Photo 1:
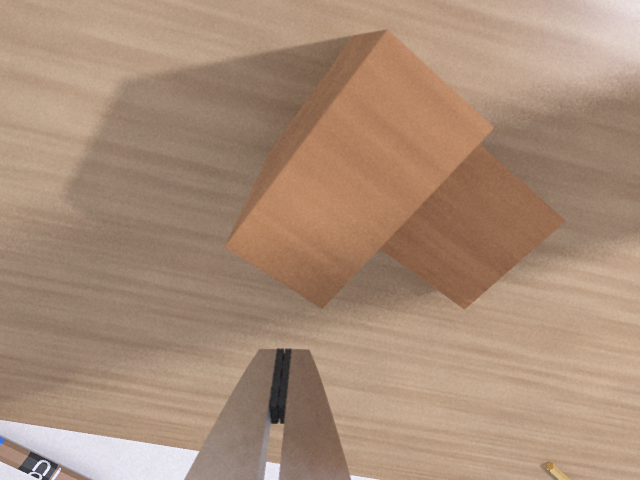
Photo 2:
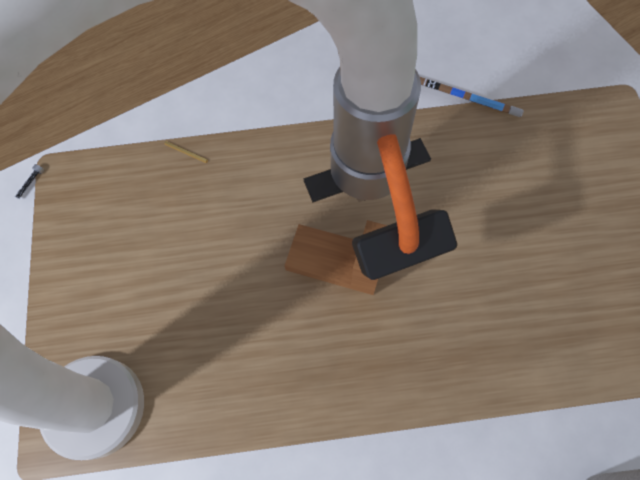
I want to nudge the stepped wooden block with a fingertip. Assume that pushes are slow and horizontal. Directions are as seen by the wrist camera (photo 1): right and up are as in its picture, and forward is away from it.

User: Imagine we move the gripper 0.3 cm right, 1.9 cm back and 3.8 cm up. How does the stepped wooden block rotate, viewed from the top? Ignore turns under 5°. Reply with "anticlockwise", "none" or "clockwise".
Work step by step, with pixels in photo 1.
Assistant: The push goes from [284, 356] to [289, 213].
In photo 1, it goes mostly up.
The center of mass is at [385, 172]. Projected to the push's height, it's at [403, 210].
The push's line passes left of the center of mass.
Pushing up, left of the center of mass, turns it clockwise.
Answer: clockwise

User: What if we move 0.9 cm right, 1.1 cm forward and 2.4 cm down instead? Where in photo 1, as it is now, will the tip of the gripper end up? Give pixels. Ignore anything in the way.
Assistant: [317, 424]

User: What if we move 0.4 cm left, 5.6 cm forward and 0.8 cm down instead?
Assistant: [287, 337]

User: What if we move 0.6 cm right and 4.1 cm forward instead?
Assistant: [309, 325]

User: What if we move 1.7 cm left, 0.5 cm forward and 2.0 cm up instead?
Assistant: [228, 282]

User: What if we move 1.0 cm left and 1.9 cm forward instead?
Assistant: [259, 339]

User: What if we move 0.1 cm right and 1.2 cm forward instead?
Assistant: [291, 344]

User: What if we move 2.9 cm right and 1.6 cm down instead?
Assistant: [388, 413]

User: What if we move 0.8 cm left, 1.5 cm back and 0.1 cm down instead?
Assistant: [243, 377]
